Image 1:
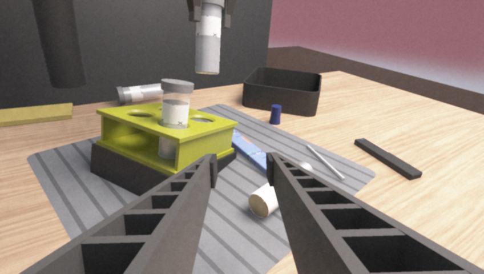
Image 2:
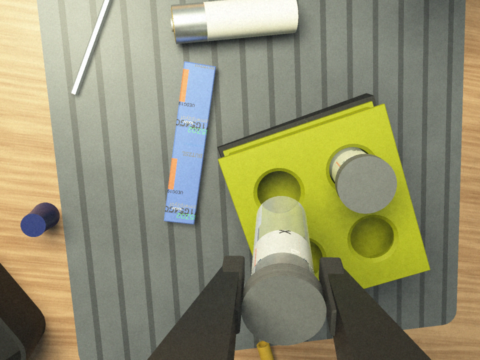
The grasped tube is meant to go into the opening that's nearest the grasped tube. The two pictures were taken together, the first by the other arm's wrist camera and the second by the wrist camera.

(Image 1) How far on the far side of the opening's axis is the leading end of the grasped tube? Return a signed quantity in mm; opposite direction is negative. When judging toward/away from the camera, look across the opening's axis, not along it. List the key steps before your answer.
Image 1: tip at (207,73), opening at (201,118)
Image 2: tip at (281,217), opening at (279,193)
Let g be the gap along the axis, d the offset away from image 1's camera, and s the offset to the right in image 1
s ≈ -0.1 mm
In image 1 it looks 42.6 mm out along the axis: 0.97 g + 0.24 d = 42.6
In image 2 it looks -0.1 mm across the axis (right is positive): -0.68 d - 0.73 s = -0.1
Solving: g = 43.9 mm, d = 0.3 mm
Final answer: 0.3

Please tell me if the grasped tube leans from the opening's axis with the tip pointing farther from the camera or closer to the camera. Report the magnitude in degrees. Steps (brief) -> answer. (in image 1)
If it were straight, the grasped tube would be seen about 85° from end-on
It's seen about 93° from end-on
Its rear end leans 93 - 85 = 8° farther from the camera, so its tip points closer to the camera
Final answer: 8 deg closer

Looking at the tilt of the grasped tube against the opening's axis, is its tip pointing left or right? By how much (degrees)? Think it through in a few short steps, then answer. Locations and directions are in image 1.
Tip at (207,73)
50 mm back along its center line: (208,17)
If it were straight, that would be at (213,16)
The difference has a component of 4.9 px left
At about 1.13 px/mm, that's 4.9 / 1.13 = 4.3 mm
Its rear end leans asin(4.3 / 50) = 5° that way, so its tip points right
Final answer: 5 deg right

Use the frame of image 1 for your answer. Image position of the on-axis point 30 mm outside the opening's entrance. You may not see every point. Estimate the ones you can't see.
(205,88)

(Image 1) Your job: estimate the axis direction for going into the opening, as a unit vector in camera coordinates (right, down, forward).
[-0.16, 0.94, 0.30]

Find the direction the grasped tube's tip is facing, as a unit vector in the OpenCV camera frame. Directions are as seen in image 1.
[-0.06, 0.98, 0.17]

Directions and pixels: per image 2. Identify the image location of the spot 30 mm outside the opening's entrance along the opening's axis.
(280,208)

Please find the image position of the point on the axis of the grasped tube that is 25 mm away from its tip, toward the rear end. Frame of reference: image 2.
(281,246)

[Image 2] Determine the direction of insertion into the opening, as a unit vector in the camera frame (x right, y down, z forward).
[0.05, -0.22, 0.97]

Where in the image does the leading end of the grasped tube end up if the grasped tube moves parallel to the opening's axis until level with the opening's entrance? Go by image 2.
(278,193)

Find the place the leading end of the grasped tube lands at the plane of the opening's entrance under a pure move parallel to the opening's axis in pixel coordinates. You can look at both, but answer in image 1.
(201,118)

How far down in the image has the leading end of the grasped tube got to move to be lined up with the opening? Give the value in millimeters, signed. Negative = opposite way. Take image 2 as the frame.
-0.3
